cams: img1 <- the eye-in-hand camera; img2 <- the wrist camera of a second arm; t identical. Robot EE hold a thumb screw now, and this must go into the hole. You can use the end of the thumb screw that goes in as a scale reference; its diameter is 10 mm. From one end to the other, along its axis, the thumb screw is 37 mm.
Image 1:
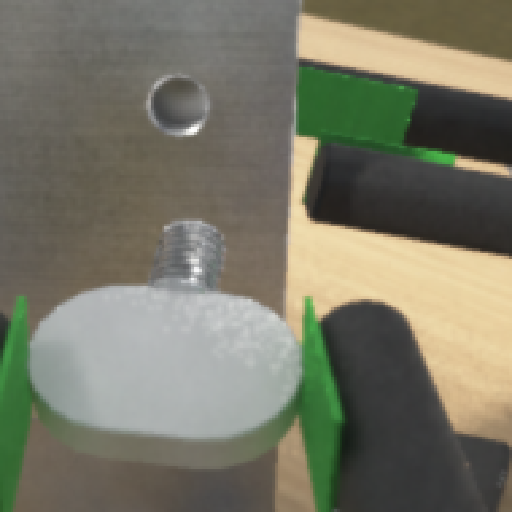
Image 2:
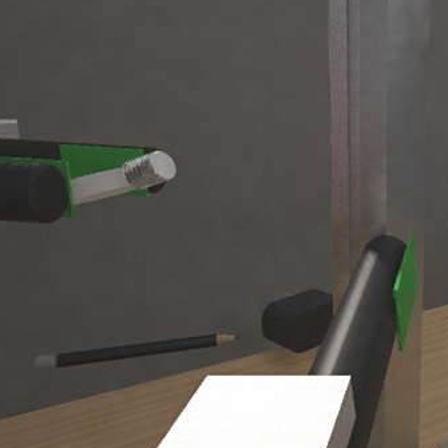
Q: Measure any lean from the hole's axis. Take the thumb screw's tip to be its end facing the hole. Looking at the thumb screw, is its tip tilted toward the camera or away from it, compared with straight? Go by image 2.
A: toward

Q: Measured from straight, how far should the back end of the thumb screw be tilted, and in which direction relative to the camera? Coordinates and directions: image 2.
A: 10°, toward the camera

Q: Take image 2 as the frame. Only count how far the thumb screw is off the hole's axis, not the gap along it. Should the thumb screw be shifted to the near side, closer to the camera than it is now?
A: No

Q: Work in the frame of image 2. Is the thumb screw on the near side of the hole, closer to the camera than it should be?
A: Yes

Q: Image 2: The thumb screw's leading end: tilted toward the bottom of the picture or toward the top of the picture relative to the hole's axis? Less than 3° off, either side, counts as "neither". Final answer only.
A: up

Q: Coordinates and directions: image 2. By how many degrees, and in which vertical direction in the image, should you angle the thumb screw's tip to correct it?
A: 19° down

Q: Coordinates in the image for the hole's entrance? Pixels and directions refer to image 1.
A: (178, 105)

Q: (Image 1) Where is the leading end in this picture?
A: (192, 243)

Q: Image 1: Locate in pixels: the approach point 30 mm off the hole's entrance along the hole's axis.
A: (170, 158)

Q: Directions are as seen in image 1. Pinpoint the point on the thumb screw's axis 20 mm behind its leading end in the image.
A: (170, 347)

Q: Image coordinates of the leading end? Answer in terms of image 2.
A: (164, 165)

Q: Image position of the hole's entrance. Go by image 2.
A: (354, 169)

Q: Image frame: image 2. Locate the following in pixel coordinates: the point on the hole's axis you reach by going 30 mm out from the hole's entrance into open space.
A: (265, 163)

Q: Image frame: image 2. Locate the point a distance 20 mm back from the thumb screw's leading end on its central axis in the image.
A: (116, 181)

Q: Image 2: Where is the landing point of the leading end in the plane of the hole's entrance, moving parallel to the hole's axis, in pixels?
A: (349, 176)

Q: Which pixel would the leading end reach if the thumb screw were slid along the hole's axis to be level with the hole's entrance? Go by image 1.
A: (204, 115)

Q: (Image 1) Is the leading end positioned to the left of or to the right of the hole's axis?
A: right

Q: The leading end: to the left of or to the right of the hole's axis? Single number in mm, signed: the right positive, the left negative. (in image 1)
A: 5.1
